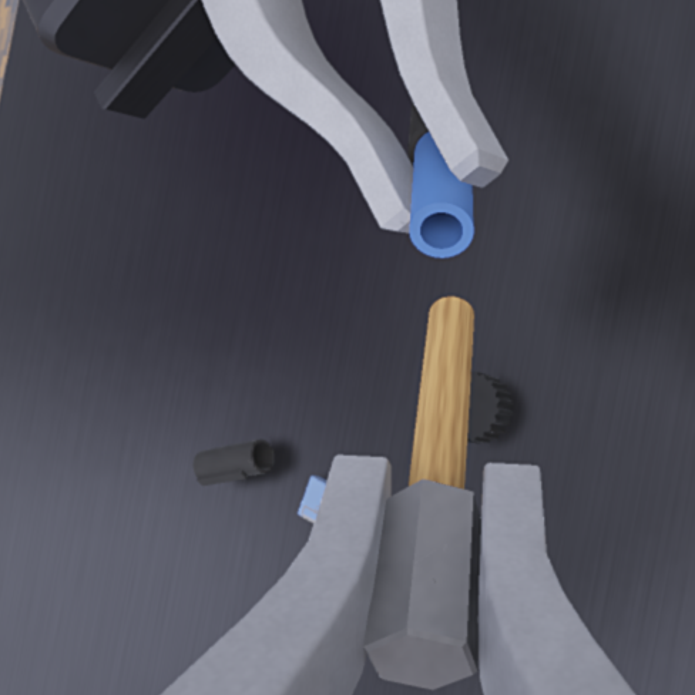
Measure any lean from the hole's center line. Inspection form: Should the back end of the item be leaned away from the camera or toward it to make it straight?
The back end should be leaned 2° away from the camera.

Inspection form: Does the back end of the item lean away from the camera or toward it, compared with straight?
The back end leans 2° toward the camera.

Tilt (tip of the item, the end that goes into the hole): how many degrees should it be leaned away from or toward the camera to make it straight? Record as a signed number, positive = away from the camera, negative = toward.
-2°

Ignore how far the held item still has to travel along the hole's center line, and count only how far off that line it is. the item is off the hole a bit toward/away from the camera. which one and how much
toward, 2.1 mm

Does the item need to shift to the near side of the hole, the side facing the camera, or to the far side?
far

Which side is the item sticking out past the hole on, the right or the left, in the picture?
right

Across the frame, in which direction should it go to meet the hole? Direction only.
left

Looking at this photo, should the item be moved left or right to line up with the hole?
It should be moved left.

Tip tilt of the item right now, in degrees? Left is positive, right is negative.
-3°

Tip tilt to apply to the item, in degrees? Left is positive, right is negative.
+3°
